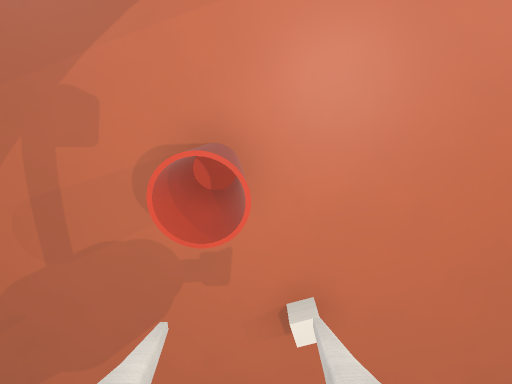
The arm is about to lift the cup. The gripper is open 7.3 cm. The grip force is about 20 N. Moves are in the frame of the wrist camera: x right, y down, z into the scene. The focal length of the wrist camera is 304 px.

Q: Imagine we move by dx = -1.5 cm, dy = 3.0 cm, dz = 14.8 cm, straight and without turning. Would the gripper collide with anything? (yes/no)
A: no
